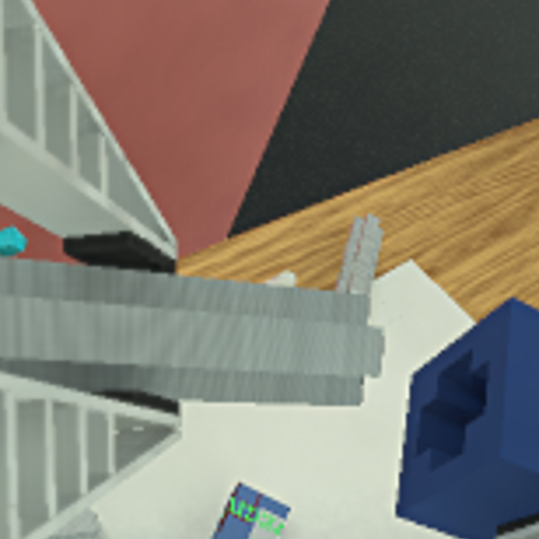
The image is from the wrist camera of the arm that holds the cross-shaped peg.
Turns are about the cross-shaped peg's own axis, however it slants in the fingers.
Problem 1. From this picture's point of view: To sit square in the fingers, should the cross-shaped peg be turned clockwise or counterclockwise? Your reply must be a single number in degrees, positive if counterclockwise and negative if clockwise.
11
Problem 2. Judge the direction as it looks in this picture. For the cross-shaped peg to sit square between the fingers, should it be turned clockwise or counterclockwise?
counterclockwise
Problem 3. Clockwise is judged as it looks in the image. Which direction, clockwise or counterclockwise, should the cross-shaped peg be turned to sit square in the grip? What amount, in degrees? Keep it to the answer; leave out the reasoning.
counterclockwise, 11 degrees
